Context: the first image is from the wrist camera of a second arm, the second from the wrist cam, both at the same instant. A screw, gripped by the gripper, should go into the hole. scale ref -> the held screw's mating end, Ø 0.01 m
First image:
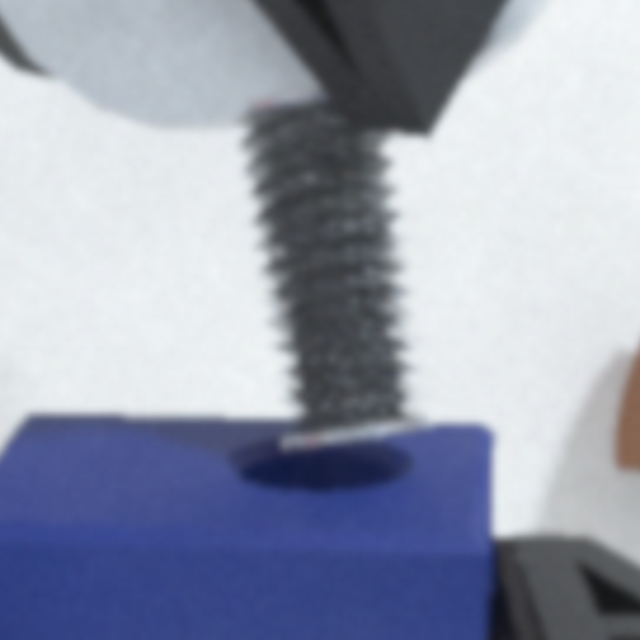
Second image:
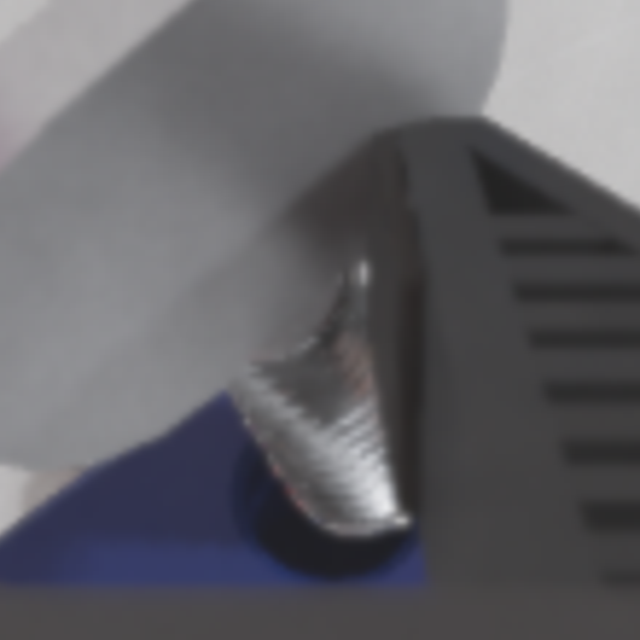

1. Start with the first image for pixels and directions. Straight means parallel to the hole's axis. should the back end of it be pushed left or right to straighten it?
right

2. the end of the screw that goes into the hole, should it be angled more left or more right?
left

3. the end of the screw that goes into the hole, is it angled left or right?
right

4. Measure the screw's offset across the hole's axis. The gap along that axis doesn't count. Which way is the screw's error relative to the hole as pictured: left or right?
Right

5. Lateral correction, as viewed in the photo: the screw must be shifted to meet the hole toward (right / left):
Left

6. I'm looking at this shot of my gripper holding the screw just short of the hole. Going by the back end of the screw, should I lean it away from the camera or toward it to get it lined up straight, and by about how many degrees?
Toward the camera, 17.0°

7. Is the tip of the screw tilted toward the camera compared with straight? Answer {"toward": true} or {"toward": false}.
{"toward": true}

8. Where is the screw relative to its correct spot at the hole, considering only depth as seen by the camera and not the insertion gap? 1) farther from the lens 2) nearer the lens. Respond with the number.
2
